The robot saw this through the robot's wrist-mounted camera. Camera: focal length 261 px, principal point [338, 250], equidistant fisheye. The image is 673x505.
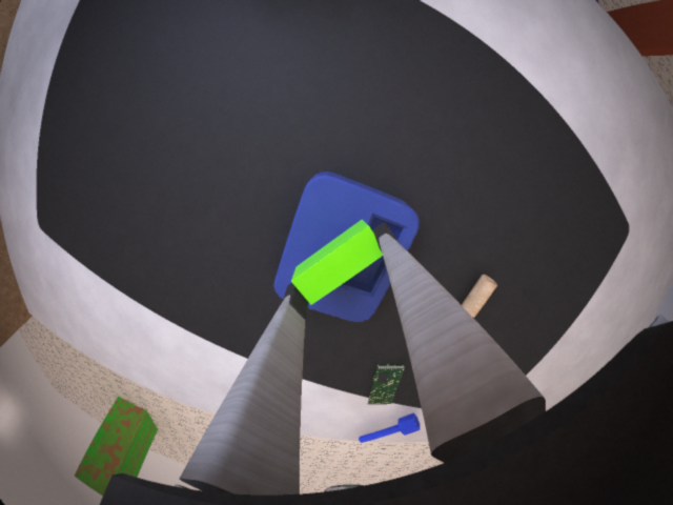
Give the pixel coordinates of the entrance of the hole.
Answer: [372, 258]
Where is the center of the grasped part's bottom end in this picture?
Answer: [336, 254]
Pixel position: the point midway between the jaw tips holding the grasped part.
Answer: [339, 263]
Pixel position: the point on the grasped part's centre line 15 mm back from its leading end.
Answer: [338, 262]
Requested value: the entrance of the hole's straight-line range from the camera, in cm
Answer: 15.6 cm
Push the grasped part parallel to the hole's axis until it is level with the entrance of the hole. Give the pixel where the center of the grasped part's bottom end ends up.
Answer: [337, 246]
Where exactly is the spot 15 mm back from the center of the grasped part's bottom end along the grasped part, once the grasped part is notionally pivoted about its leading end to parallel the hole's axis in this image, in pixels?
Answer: [336, 267]
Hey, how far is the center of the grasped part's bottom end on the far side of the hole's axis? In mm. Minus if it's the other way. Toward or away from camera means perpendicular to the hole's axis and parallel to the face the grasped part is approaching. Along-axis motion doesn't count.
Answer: -11.2
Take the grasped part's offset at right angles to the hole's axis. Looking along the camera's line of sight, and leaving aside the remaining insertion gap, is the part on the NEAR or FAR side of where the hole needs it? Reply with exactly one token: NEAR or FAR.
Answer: NEAR
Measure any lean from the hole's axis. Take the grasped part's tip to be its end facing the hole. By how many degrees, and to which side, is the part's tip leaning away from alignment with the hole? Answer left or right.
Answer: 4 degrees, left
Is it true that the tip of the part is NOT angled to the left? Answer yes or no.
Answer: no
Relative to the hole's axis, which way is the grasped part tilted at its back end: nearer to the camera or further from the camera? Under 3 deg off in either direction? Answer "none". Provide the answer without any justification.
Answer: nearer
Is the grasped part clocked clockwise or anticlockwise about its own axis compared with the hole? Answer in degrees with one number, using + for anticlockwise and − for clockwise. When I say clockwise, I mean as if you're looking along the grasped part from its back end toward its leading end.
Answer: -33
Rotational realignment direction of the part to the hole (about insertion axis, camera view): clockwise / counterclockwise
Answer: counterclockwise
